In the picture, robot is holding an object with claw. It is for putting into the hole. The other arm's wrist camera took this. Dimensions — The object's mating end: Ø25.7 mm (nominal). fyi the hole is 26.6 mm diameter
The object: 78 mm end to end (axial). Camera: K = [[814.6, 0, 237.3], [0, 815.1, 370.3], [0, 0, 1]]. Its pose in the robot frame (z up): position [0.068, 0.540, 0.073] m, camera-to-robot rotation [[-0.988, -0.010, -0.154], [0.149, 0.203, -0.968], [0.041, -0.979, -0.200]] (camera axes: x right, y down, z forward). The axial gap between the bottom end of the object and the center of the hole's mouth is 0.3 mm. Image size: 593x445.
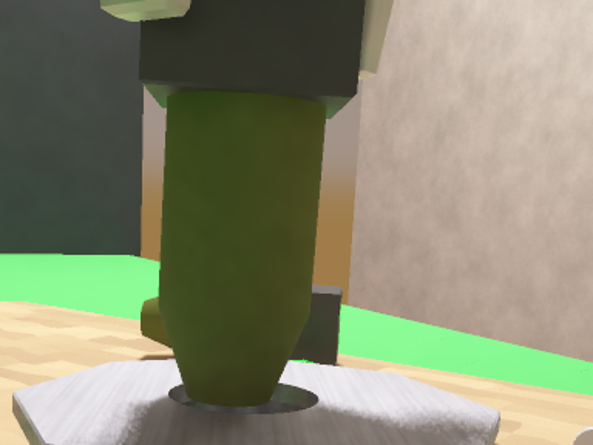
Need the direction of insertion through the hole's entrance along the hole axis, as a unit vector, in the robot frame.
[0.00, 0.00, -1.00]
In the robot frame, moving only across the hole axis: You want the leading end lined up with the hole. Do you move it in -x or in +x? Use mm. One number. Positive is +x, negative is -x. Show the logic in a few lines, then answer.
Move right ≈ 2.7 mm, along [-0.99, 0.16, 0.00]
Move away from the camera ≈ 2.9 mm, along [-0.16, -0.99, 0.00]
x: 2.7 × -0.99 + 2.9 × -0.16 = -3.1 mm
Answer: -3.1
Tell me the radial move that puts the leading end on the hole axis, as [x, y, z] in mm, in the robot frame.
[-3.1, -2.5, 0.0]
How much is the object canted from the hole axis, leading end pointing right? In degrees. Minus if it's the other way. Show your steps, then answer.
Leading end at (228, 396)
50 mm back along its center line: (247, 94)
If it were straight, that would be at (240, 93)
The difference has a component of 7.2 px right
At about 6.22 px/mm, that's 7.2 / 6.22 = 1.2 mm
Its top leans asin(1.2 / 50) = 1° that way, so its leading end points left
Answer: -1
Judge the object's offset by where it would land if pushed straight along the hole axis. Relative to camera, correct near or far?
Far
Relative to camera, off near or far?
Near
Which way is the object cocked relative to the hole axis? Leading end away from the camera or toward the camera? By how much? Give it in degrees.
0 deg
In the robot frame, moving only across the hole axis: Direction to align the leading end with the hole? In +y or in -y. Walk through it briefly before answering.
Move right ≈ 2.7 mm, along [-0.99, 0.16, 0.00]
Move away from the camera ≈ 2.9 mm, along [-0.16, -0.99, 0.00]
y: 2.7 × 0.16 + 2.9 × -0.99 = -2.4 mm
Answer: -y
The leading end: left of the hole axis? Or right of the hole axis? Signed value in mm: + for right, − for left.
-2.7
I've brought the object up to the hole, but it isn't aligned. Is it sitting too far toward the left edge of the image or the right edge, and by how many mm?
The left edge, 2.7 mm
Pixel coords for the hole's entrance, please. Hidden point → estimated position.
(243, 395)
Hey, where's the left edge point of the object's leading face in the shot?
(186, 393)
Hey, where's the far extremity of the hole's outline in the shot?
(243, 379)
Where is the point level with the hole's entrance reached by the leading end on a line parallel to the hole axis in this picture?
(228, 398)
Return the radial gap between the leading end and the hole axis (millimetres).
3.9
